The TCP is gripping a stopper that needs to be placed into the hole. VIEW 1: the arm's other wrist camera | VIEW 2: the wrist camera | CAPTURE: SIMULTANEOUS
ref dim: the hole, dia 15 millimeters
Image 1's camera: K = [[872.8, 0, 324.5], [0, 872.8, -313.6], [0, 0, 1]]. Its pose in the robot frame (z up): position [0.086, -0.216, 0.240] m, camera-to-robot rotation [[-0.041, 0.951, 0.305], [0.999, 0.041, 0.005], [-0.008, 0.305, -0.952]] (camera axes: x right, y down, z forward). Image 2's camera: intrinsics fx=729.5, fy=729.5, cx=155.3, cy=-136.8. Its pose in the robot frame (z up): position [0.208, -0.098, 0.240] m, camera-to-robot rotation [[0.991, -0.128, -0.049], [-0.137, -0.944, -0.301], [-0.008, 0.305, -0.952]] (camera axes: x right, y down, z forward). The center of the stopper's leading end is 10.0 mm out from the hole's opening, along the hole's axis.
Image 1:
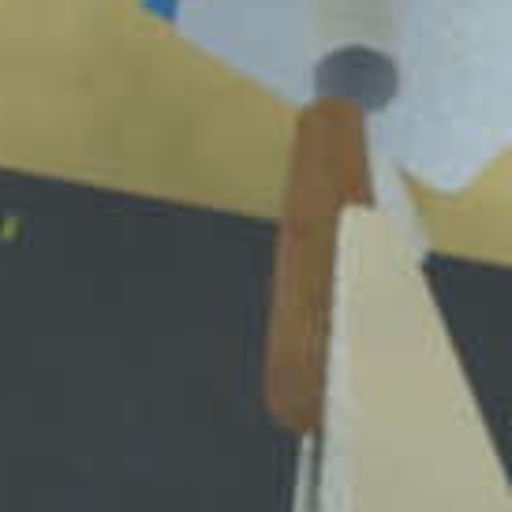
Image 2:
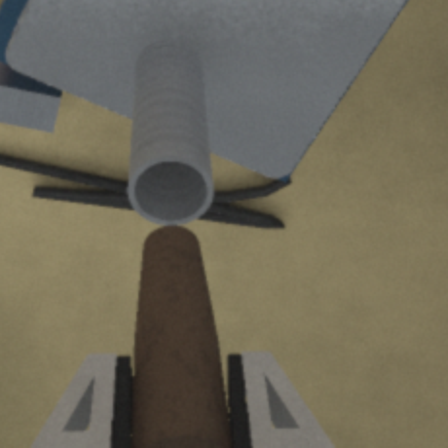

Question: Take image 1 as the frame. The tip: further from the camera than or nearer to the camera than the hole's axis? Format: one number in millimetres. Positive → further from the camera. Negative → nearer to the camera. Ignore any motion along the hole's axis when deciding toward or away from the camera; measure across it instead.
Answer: -1
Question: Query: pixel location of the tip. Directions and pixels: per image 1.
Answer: (330, 123)
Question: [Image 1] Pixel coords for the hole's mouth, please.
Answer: (355, 81)
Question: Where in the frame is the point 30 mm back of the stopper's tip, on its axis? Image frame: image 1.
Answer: (329, 313)
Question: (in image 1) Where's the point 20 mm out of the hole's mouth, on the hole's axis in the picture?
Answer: (359, 180)
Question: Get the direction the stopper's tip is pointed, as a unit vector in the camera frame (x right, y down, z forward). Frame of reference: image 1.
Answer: [0.01, -0.33, 0.94]
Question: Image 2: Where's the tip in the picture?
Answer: (171, 247)
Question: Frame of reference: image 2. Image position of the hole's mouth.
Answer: (170, 191)
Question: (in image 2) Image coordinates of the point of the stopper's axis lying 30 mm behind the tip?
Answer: (179, 405)
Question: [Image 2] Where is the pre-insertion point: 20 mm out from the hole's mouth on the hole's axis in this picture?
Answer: (172, 273)
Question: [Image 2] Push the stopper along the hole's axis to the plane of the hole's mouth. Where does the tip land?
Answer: (170, 208)
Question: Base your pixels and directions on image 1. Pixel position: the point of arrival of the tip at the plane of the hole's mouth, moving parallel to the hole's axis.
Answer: (330, 78)
